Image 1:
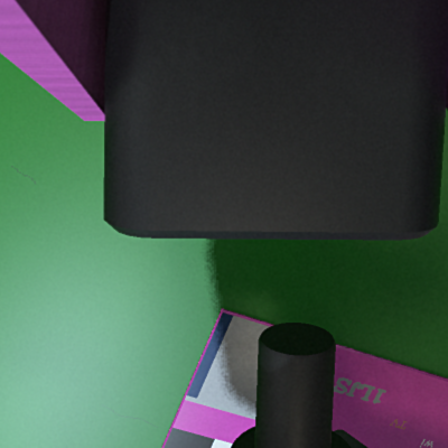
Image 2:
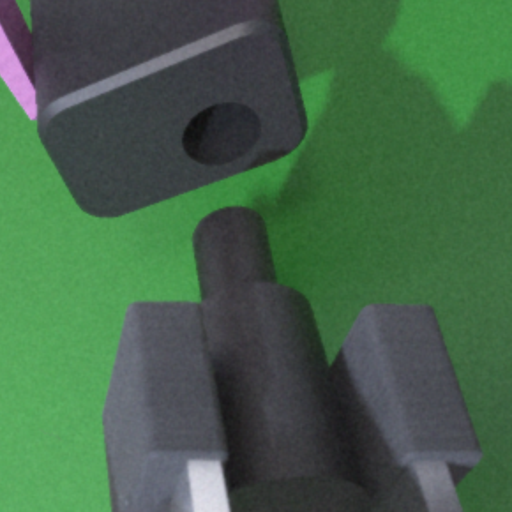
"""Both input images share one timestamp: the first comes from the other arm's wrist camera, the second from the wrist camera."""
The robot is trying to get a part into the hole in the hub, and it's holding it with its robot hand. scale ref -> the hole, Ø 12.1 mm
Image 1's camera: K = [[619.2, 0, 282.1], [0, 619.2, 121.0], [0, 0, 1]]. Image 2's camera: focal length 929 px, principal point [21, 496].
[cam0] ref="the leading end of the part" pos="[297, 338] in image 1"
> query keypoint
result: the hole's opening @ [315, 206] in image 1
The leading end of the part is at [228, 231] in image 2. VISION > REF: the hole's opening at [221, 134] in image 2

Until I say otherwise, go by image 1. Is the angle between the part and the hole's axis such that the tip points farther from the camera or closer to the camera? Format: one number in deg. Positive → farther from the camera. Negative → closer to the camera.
0
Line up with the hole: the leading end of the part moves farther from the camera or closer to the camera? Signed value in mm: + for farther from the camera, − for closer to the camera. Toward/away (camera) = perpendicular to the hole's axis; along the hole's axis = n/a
0
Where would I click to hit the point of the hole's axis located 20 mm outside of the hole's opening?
[309, 348]
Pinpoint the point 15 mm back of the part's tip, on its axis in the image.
[292, 440]
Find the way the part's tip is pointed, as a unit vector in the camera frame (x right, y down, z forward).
[0.04, -0.99, -0.10]
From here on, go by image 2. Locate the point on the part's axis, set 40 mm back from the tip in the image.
[271, 467]
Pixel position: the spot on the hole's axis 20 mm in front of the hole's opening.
[239, 231]
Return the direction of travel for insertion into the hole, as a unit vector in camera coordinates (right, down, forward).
[-0.03, -0.88, 0.47]
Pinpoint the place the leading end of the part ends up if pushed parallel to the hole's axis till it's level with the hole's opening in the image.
[211, 141]
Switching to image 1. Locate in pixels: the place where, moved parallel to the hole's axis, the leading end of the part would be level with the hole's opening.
[302, 204]
